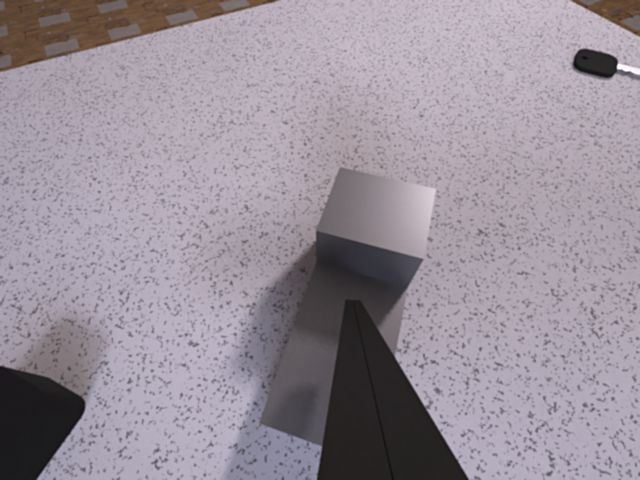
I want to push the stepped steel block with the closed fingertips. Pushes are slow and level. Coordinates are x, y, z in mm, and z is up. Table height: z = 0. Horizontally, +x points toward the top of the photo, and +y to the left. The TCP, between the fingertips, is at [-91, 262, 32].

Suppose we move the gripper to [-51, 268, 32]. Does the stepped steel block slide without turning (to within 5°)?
No

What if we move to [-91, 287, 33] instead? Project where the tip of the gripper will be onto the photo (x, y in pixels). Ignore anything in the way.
[269, 312]

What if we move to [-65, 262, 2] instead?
[343, 277]

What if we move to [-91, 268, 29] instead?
[331, 316]

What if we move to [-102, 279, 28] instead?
[295, 351]

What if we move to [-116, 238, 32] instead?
[441, 402]

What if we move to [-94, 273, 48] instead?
[316, 304]
